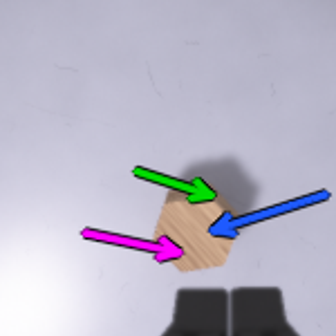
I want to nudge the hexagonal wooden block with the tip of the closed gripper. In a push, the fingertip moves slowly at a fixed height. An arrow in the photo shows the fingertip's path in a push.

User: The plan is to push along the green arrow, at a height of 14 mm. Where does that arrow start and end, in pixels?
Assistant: From [136, 171] to [210, 195]

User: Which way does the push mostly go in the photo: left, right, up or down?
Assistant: right

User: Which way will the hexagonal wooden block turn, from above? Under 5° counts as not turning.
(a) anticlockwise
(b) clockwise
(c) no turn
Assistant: b
